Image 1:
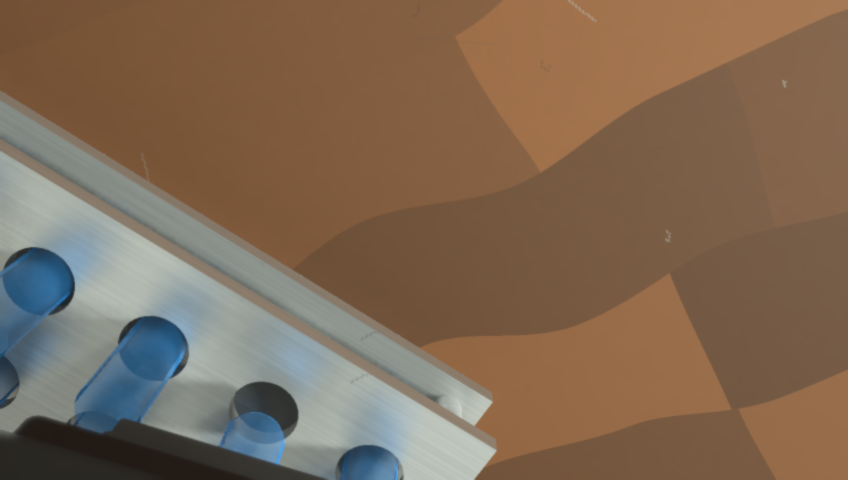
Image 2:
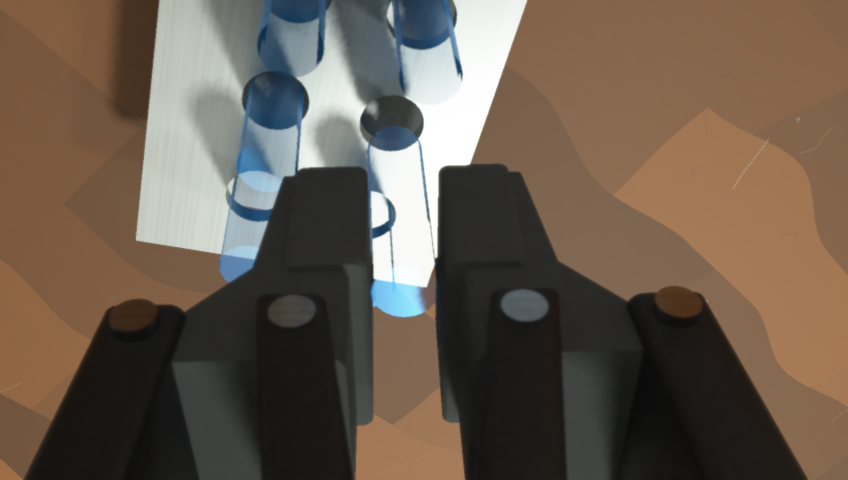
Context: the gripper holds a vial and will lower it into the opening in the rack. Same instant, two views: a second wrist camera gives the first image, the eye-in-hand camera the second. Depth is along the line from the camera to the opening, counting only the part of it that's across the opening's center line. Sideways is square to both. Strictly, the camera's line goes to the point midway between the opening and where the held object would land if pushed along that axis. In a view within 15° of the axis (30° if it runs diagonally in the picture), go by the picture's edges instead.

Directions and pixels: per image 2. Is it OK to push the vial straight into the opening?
Yes. It's lined up and straight, so slide it straight in.
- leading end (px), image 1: (256, 436)
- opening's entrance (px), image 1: (263, 413)
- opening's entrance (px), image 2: (392, 124)
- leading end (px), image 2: (394, 147)
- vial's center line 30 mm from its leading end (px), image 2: (404, 272)
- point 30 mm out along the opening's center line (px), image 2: (400, 239)
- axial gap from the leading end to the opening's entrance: 6.7 mm
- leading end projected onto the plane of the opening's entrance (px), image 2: (392, 125)
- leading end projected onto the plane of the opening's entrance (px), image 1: (265, 412)
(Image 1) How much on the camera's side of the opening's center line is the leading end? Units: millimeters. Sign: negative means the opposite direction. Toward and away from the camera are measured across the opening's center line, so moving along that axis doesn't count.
0.1
